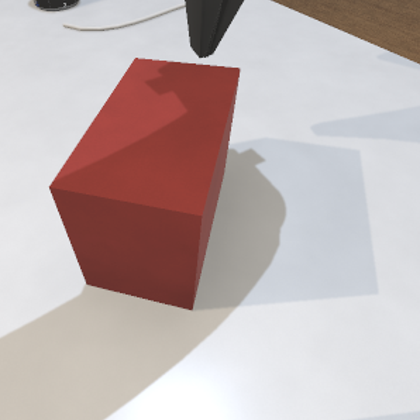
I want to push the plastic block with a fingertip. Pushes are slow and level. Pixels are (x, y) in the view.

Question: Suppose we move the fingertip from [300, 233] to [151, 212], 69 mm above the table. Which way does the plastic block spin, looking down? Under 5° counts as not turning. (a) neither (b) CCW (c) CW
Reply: c
